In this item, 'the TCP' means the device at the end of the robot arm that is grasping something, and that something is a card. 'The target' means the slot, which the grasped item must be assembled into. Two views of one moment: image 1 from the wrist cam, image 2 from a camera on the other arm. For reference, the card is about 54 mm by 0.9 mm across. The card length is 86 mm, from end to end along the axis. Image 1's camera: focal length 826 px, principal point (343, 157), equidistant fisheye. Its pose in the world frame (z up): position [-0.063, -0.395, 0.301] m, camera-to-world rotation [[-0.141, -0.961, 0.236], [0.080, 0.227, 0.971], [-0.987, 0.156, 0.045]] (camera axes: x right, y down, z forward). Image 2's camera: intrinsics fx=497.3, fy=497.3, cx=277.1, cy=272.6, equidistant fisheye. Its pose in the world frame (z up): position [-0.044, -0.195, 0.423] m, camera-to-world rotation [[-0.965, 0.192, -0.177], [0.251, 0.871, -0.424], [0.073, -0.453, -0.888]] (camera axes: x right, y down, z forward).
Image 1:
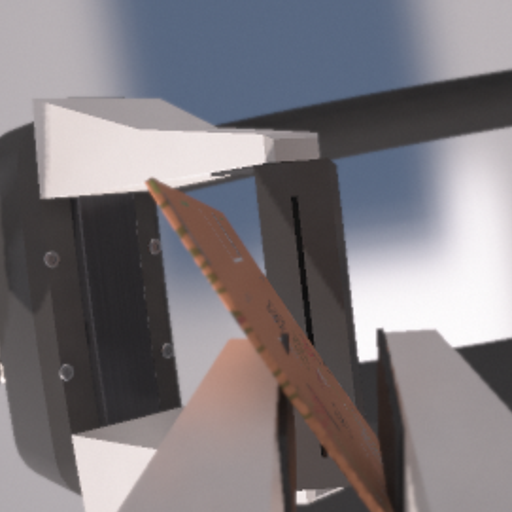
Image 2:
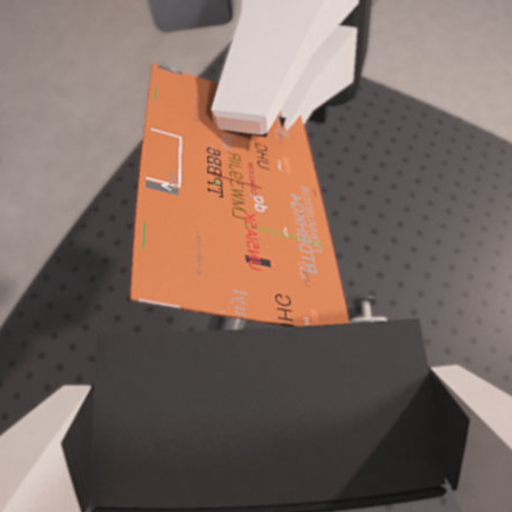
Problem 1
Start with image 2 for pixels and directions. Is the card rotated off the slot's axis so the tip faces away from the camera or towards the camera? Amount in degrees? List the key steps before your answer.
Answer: Tip at (251, 320)
50 mm back along its center line: (236, 161)
If it were straight, that would be at (244, 146)
The difference has a component of 13.7 px away from the camera
At about 2.39 px/mm, that's 13.7 / 2.39 = 5.7 mm
Its tail end leans asin(5.7 / 50) = 7° that way, so its tip points towards the camera
Answer: 7 degrees towards

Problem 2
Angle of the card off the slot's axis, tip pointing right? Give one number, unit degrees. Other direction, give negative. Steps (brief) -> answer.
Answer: Tip at (251, 320)
50 mm back along its center line: (236, 161)
If it were straight, that would be at (244, 146)
The difference has a component of 8.5 px left
At about 3.66 px/mm, that's 8.5 / 3.66 = 2.3 mm
Its tail end leans asin(2.3 / 50) = 3° that way, so its tip points right
Answer: 3

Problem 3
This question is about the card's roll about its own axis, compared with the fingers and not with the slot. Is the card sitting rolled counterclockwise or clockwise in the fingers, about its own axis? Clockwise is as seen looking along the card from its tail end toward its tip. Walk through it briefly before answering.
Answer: Across its tip, its midline runs from (137, 300) to (346, 334)
Square in the fingers, that would run from (137, 333) to (367, 305)
So it's rolled about 31° counterclockwise
Answer: counterclockwise

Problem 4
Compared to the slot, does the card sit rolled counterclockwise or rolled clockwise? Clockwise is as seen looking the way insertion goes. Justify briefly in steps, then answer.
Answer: Across its tip, its midline runs from (137, 300) to (346, 334)
Matched to the slot, that would run from (136, 329) to (366, 309)
So it's rolled about 28° counterclockwise
Answer: counterclockwise

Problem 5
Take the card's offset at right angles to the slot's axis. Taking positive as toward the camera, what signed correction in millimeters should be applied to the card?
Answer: -1.9 mm

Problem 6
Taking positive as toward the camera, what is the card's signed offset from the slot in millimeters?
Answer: +1.9 mm
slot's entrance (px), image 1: (309, 330)
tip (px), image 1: (297, 327)
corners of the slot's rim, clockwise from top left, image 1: (291, 201), (297, 200), (327, 453), (321, 453)
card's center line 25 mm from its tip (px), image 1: (299, 342)
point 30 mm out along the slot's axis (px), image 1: (294, 358)
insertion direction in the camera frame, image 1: [0.04, 0.05, 1.00]
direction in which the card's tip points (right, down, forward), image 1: [-0.07, 0.10, 0.99]
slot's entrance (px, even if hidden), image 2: (259, 340)
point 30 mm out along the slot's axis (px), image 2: (252, 224)
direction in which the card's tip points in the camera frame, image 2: [0.12, 0.82, -0.55]
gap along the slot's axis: 4.1 mm
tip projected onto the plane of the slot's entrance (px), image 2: (252, 337)
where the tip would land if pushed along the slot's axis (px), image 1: (299, 324)
